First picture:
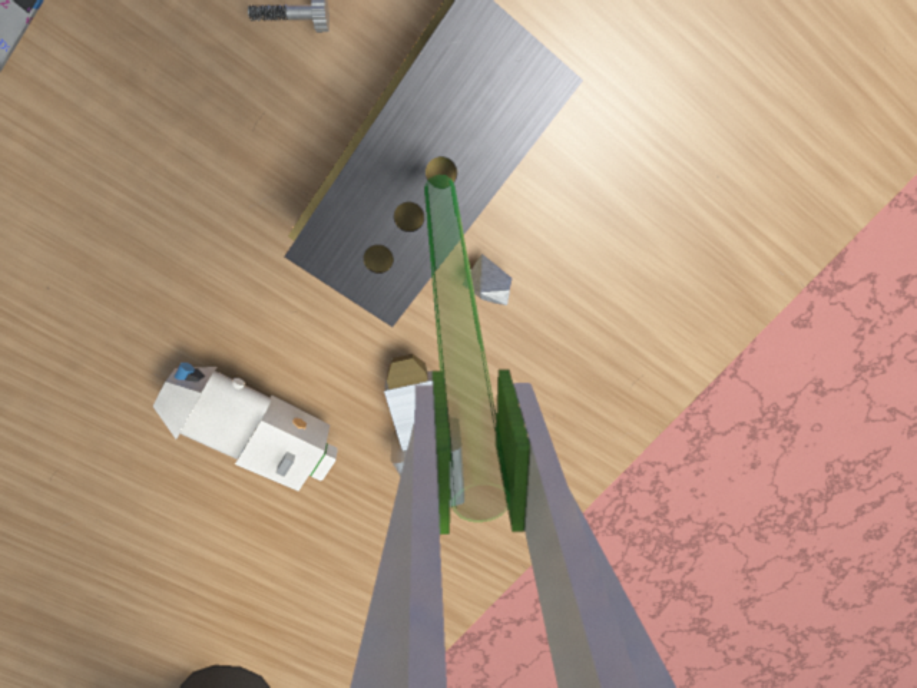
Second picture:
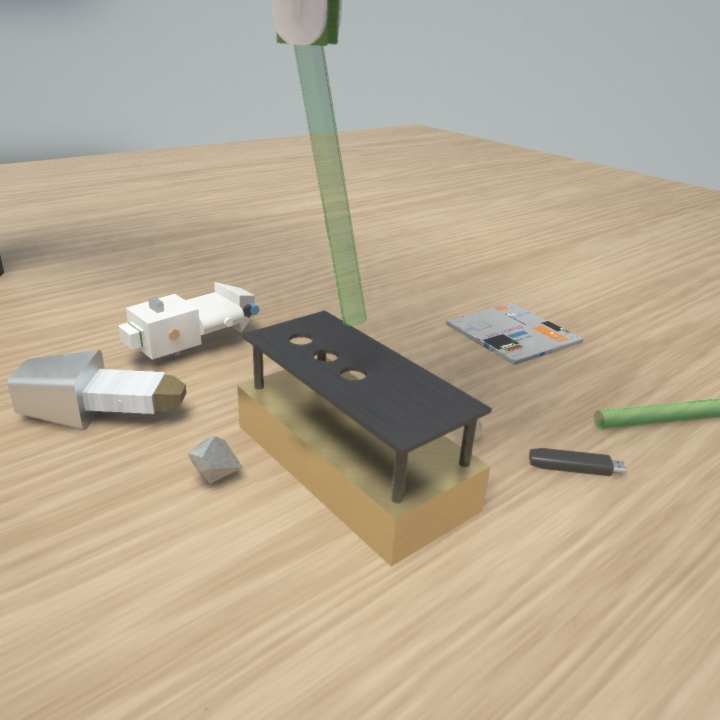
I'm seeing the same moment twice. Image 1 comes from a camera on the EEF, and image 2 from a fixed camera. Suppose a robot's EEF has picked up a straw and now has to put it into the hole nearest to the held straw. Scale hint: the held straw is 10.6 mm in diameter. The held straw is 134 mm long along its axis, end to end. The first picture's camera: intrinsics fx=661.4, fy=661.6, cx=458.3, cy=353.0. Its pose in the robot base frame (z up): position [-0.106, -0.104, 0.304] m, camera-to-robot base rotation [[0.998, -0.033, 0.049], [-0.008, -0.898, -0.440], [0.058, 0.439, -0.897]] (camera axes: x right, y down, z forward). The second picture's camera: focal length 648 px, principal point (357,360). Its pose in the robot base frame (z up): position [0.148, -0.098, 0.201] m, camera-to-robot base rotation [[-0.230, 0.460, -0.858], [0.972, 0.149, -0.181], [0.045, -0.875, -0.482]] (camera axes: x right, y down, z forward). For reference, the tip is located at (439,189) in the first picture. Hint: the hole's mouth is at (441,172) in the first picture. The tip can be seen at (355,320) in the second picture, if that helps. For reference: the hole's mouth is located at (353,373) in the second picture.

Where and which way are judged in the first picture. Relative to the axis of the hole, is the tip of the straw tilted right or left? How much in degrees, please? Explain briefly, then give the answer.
Tip at (439,189)
50 mm back along its center line: (449,264)
If it were straight, that would be at (445,230)
The difference has a component of 3.8 px right
At about 3.69 px/mm, that's 3.8 / 3.69 = 1.0 mm
Its rear end leans asin(1.0 / 50) = 1° that way, so its tip points left
=> left, 1°
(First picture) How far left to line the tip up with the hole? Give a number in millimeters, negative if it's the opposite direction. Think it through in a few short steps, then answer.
Tip at (439,189), hole at (441,172)
Gap along the axis ≈ 25.4 mm
Pushed straight in, it lands at (437,174)
Its miss has a component of 4.1 px left
Scale that way ≈ 2.71 px/mm
Offset = 4.1 / 2.71 = 1.5 mm
=> -1.5
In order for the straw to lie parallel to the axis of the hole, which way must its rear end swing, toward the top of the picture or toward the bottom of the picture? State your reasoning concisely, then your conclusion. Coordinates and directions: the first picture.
Tip at (439,189)
50 mm back along its center line: (449,264)
If it were straight, that would be at (445,230)
The difference has a component of 35.2 px toward the bottom of the picture
At about 3.58 px/mm, that's 35.2 / 3.58 = 9.8 mm
Its rear end leans asin(9.8 / 50) = 11° that way, so its tip points toward the top of the picture
=> up
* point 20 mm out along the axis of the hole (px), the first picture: (443,184)
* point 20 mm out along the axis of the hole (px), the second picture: (355,333)
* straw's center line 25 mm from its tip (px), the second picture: (345,265)
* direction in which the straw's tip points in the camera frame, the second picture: [0.15, 0.88, 0.45]
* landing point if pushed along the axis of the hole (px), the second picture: (352,371)
